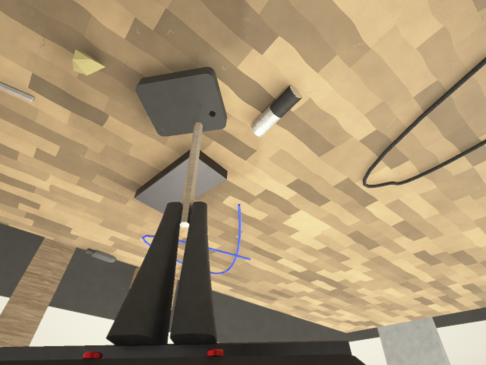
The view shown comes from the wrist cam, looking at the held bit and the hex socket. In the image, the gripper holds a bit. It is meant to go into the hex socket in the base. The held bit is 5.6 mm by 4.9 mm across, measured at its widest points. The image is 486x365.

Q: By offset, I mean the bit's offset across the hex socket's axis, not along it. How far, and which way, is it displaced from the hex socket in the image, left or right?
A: 8.1 mm left
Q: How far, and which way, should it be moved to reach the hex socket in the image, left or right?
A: 8.1 mm right
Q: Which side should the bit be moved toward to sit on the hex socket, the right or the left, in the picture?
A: right
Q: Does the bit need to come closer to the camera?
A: No.
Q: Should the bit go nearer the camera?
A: No
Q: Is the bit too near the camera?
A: Yes
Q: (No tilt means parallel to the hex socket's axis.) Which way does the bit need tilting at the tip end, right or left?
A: Right
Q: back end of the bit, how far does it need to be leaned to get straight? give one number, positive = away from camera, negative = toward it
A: +2°
